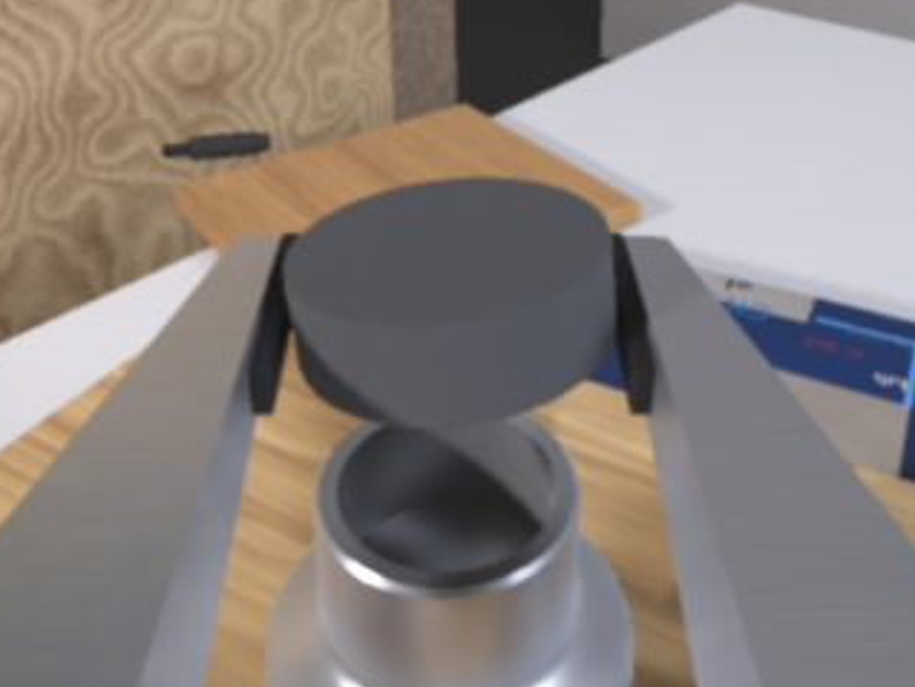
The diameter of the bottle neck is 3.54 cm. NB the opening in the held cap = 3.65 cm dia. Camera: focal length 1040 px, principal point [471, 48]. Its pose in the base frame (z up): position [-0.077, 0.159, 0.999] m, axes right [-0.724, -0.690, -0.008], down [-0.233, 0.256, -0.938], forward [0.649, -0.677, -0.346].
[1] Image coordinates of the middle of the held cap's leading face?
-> [457, 331]
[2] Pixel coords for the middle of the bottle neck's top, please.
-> [446, 482]
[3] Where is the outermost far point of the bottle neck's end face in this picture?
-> [445, 398]
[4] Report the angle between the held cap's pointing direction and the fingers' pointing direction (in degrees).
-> 100°
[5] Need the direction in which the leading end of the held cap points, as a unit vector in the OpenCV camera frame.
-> [0.10, 0.96, 0.27]
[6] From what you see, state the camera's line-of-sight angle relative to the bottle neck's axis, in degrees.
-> 47°
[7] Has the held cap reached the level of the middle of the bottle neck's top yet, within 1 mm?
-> No
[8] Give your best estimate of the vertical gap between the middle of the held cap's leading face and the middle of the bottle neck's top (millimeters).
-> 23 mm
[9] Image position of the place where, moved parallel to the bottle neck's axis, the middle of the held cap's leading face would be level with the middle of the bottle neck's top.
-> [459, 480]
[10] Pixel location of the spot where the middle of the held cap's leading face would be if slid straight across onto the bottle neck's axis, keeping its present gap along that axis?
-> [443, 333]
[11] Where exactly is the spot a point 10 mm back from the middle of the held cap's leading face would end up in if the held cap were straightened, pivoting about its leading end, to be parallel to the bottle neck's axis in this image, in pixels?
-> [456, 262]
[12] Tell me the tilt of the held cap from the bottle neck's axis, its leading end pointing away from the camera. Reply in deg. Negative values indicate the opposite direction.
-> -5
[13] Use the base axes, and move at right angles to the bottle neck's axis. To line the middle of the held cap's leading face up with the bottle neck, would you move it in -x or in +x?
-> +x
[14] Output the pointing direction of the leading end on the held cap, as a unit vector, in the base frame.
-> [-0.12, 0.00, -0.99]
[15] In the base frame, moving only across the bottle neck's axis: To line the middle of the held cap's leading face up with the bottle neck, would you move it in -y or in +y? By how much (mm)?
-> +y, 1 mm
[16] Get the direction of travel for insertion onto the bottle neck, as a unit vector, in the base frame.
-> [0.00, 0.00, -1.00]
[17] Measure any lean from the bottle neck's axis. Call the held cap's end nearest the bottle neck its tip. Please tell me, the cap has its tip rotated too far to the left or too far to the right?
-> Too far to the right.
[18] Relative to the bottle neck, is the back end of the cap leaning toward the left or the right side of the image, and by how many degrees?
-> Toward the left side, 5 degrees
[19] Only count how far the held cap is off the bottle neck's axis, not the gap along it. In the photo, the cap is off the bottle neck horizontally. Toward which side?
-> The right side
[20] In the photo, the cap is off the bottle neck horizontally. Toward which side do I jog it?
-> The left side
